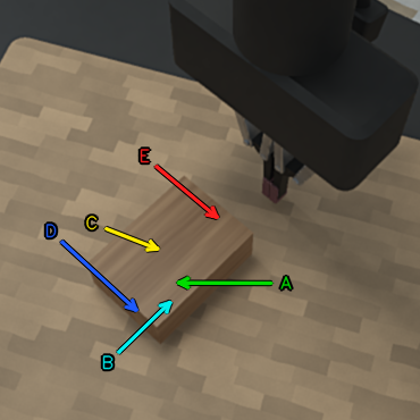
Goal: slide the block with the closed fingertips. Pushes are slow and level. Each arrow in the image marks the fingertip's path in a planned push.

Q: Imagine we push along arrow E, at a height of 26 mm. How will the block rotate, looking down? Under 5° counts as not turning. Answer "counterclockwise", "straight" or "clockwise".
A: clockwise
